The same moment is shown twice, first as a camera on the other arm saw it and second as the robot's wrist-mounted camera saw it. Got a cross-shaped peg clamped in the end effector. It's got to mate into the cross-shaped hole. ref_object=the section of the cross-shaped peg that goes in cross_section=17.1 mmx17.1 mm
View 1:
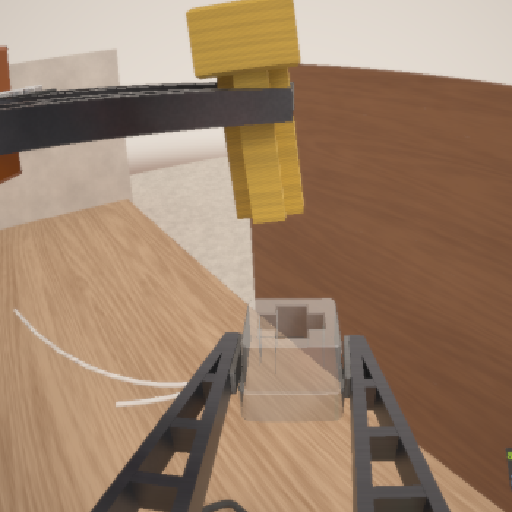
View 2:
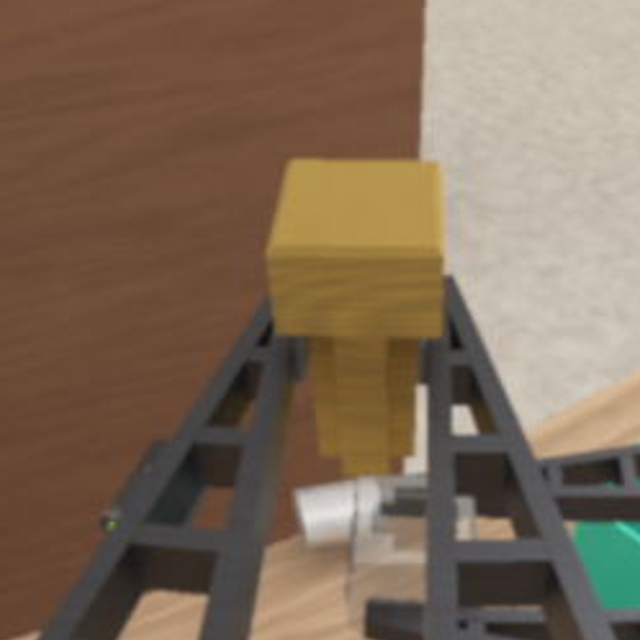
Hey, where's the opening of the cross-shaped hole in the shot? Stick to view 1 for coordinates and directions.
[291, 320]
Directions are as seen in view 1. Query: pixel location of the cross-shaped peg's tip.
[271, 211]
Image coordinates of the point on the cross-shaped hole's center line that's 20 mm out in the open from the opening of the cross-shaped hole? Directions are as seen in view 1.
[290, 251]
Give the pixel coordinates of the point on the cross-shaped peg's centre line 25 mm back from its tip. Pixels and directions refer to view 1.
[258, 117]
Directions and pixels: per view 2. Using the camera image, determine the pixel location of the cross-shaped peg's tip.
[368, 440]
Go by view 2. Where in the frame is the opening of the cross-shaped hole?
[414, 517]
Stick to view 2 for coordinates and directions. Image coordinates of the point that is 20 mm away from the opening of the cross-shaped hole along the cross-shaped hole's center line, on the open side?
[416, 451]
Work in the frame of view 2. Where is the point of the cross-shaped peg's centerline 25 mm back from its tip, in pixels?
[364, 342]
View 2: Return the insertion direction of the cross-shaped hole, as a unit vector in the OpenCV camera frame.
[0.02, 0.90, 0.43]
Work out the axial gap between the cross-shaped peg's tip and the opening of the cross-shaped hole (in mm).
27.8
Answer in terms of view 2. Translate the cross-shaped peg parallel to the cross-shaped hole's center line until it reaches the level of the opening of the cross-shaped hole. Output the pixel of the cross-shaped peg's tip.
[370, 535]
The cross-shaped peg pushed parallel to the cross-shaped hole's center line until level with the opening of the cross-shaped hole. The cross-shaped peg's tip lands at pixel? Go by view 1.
[274, 304]
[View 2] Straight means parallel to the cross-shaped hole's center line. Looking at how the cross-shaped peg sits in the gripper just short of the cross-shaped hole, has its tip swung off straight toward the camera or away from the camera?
Its tip has swung 6° away from the camera.
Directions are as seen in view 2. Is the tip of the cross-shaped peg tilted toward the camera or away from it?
away
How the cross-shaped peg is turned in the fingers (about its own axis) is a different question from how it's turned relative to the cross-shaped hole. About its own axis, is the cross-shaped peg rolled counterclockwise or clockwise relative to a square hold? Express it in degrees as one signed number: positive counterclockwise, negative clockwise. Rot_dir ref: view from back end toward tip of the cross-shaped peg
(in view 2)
0
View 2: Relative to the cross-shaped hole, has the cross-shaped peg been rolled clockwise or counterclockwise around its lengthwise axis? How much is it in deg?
1° clockwise
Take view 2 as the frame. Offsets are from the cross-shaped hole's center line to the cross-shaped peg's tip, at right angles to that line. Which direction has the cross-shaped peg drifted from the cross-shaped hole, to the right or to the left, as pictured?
It has drifted to the left.
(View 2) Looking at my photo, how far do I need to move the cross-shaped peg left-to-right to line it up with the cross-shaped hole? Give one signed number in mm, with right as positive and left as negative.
+8.9 mm
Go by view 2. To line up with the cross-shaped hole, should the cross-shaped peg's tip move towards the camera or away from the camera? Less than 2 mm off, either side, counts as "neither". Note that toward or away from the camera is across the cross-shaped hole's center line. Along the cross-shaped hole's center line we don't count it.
away
